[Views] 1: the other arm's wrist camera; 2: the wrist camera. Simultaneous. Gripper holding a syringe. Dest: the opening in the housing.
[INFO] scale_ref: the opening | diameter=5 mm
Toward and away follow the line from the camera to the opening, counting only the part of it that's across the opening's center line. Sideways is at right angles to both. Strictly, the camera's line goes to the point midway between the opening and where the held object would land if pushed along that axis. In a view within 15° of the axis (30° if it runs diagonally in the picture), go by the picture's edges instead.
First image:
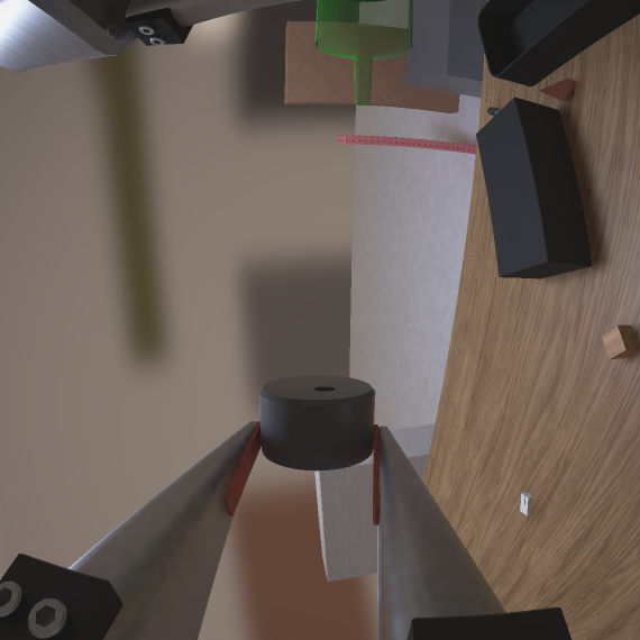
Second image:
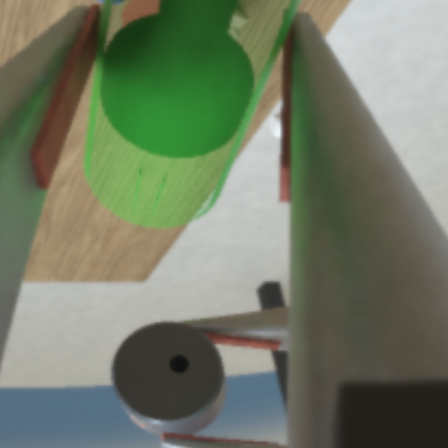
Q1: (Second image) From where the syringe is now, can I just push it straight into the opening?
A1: Not yet. Swing the syringe's back end 13° left and 5° to the far side, pivoting on its tip. Move the syringe 2.5 mm left and 6.4 mm to the near side. Then slide it straight in.
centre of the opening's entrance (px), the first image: (324, 388)
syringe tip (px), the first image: (362, 103)
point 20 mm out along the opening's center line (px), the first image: (325, 303)
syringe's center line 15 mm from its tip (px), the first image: (363, 50)
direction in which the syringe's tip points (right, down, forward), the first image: [-0.02, 0.87, 0.50]
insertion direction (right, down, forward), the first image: [-0.03, 0.96, 0.27]
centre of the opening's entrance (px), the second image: (179, 364)
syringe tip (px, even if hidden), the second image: (143, 210)
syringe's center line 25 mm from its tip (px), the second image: (162, 136)
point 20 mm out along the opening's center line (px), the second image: (170, 338)
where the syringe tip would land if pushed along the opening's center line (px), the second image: (181, 339)
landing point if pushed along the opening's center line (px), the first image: (353, 389)
